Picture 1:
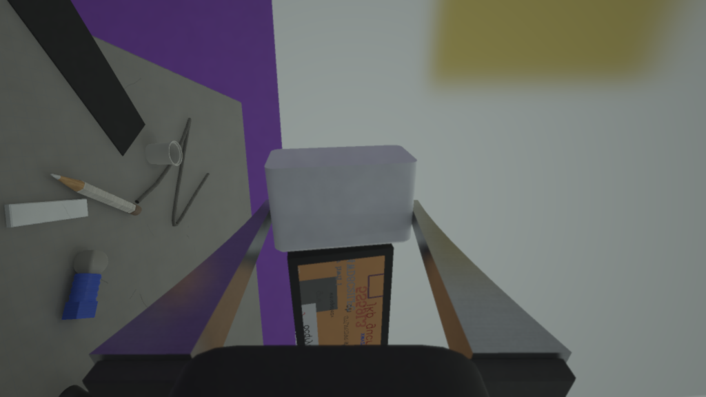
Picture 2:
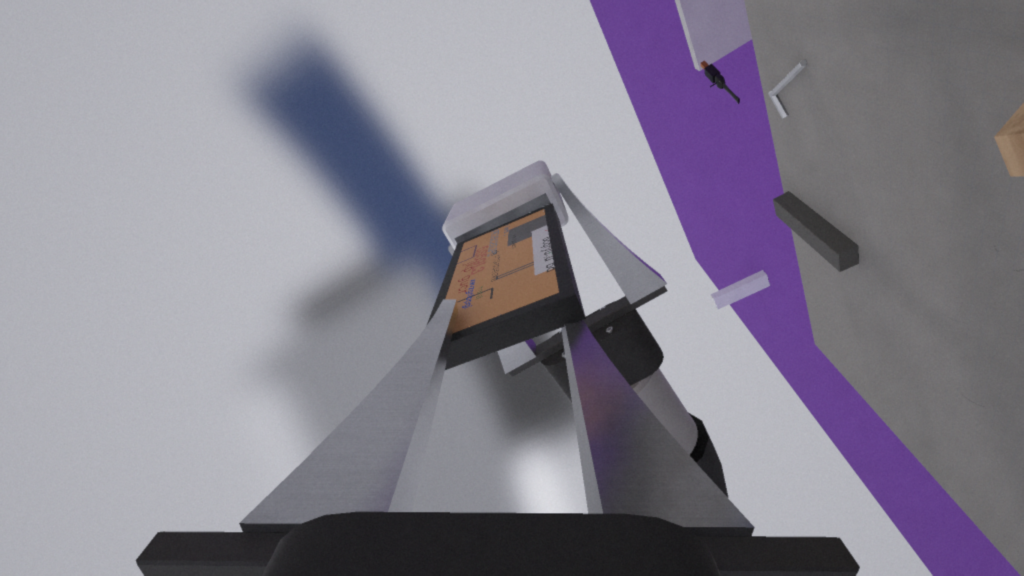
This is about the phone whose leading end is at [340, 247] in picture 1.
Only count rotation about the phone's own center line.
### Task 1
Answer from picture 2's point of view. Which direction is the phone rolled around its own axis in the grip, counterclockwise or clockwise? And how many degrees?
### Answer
24° counterclockwise
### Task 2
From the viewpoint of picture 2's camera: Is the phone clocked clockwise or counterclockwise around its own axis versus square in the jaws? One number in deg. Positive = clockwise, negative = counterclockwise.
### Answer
-24
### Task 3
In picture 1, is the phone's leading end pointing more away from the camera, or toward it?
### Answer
Toward
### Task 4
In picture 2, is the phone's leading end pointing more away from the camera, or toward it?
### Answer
Away
